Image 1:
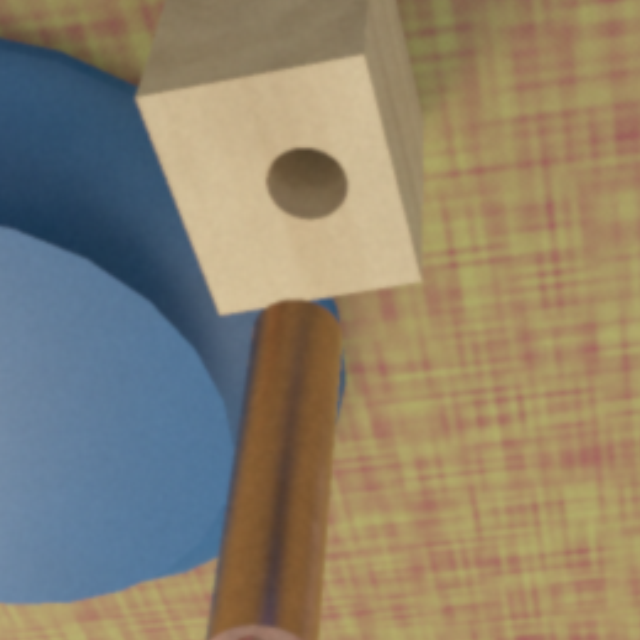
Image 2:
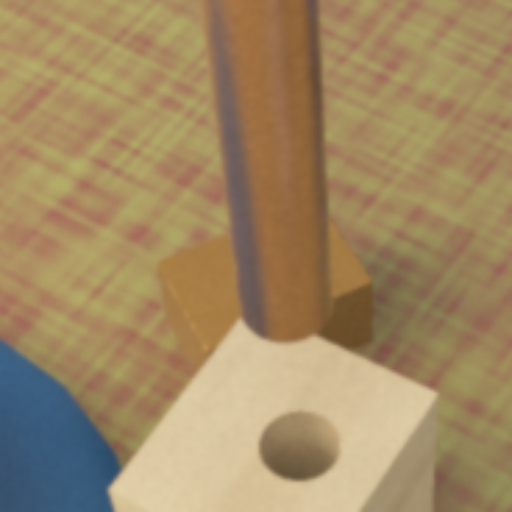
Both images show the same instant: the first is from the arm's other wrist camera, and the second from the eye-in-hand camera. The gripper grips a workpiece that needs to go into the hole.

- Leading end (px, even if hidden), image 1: (298, 330)
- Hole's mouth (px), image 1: (307, 184)
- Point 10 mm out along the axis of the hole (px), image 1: (301, 232)
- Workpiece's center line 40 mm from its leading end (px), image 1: (264, 623)
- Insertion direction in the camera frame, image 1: [-0.01, -0.72, 0.69]
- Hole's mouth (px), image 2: (300, 445)
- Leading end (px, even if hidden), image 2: (286, 311)
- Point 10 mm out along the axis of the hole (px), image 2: (295, 395)
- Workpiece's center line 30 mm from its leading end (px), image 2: (267, 86)
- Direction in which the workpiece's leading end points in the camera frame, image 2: [0.04, 0.49, 0.87]
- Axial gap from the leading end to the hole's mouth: 27 mm
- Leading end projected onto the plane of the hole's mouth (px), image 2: (299, 454)
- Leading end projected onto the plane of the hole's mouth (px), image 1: (314, 191)
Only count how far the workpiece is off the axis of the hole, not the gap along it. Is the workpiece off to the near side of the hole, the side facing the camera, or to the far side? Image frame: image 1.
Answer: far
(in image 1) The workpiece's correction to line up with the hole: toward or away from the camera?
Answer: Toward
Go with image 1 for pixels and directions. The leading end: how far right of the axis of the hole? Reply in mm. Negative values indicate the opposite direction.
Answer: 1
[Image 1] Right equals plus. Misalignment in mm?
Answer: 1 mm
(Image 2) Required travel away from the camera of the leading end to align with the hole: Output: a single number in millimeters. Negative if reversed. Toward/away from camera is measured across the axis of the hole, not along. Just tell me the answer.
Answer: 1
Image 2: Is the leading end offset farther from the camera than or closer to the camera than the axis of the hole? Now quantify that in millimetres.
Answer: Closer, 1 mm
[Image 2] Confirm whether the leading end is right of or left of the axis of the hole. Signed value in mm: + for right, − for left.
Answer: 0
